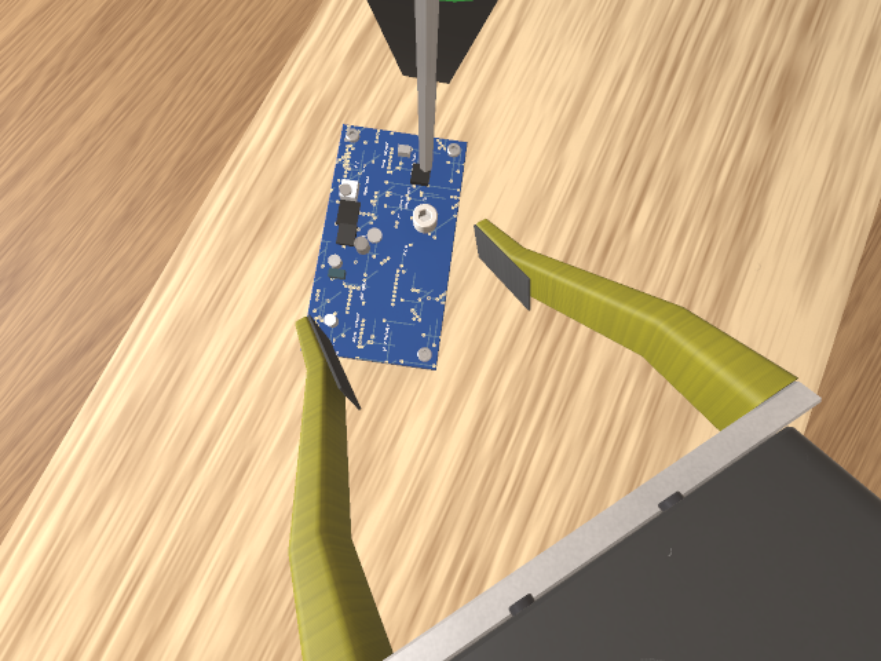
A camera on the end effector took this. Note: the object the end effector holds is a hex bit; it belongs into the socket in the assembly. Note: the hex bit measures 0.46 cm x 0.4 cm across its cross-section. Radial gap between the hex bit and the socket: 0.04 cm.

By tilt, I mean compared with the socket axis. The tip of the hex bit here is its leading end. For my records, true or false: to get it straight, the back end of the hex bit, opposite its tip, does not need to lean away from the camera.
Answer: False
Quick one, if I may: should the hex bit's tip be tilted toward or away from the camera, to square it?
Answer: Toward
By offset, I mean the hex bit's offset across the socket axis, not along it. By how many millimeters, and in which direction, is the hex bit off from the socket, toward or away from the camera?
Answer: 3.2 mm away from the camera
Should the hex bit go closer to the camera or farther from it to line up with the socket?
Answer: Closer
